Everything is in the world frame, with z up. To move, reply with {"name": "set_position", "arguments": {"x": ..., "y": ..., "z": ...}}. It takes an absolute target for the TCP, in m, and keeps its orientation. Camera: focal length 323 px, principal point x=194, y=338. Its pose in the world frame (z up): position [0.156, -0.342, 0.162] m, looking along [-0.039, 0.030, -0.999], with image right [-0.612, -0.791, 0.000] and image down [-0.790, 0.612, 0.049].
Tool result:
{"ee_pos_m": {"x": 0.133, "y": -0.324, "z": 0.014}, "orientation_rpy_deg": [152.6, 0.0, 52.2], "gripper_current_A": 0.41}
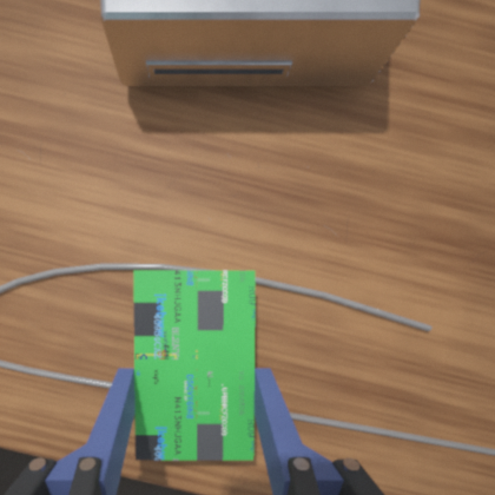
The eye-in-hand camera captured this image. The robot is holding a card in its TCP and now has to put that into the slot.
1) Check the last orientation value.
[152.6, 0.0, 52.2]
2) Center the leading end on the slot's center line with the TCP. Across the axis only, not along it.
{"name": "set_position", "arguments": {"x": 0.127, "y": -0.332, "z": 0.013}}
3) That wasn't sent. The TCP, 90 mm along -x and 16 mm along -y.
{"name": "set_position", "arguments": {"x": 0.043, "y": -0.340, "z": 0.014}}
